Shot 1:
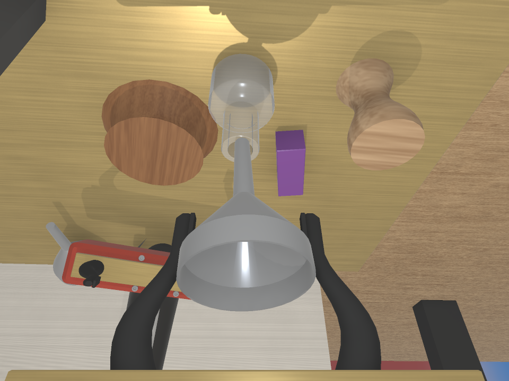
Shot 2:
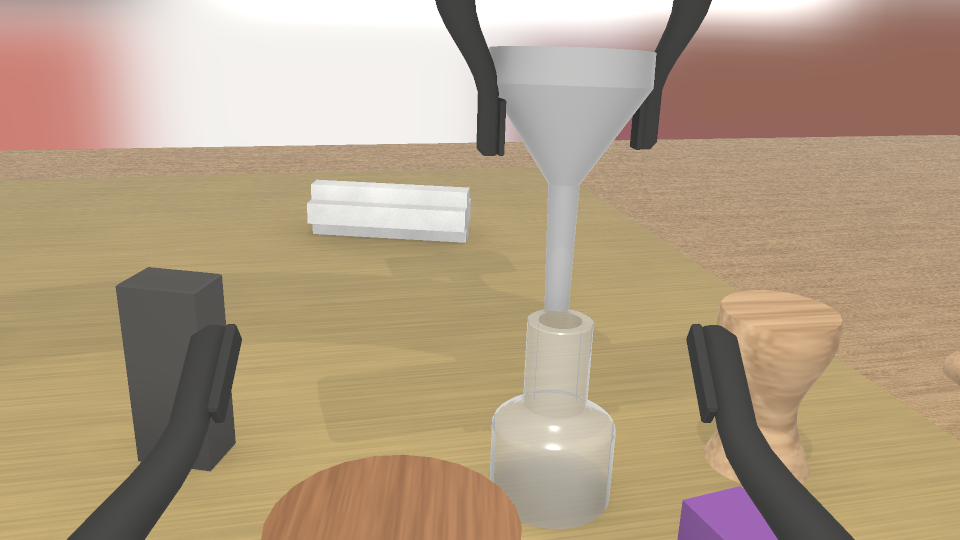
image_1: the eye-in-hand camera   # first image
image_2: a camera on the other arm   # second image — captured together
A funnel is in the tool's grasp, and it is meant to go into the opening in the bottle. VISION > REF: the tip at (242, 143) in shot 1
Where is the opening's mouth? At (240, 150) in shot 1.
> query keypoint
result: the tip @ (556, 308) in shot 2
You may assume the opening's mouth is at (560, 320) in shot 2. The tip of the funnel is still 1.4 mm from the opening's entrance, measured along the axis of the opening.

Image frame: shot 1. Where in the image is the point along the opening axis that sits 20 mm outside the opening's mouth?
(239, 179)
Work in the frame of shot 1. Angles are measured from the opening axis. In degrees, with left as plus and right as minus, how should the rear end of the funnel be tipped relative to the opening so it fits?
+2.0°
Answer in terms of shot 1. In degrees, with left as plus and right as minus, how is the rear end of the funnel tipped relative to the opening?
-2.0°
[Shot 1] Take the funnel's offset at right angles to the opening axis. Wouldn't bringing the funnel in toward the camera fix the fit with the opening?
No
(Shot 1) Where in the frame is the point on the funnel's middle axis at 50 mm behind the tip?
(244, 218)
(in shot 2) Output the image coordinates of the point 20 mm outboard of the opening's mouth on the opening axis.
(564, 258)
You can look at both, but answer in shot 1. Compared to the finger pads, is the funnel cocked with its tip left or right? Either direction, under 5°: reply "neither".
neither
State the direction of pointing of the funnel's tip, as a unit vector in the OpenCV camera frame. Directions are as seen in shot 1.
[-0.05, -0.71, 0.70]
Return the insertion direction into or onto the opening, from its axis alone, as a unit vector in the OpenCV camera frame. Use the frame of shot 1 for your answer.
[-0.01, -0.78, 0.62]
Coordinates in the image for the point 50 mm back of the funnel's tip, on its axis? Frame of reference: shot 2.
(566, 147)
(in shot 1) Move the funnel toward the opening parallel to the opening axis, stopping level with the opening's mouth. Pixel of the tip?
(242, 141)
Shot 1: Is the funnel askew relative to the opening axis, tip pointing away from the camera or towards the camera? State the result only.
Away
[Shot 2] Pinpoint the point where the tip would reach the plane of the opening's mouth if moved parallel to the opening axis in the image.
(556, 312)
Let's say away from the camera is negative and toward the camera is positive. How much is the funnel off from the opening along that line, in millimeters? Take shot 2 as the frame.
-6.1 mm
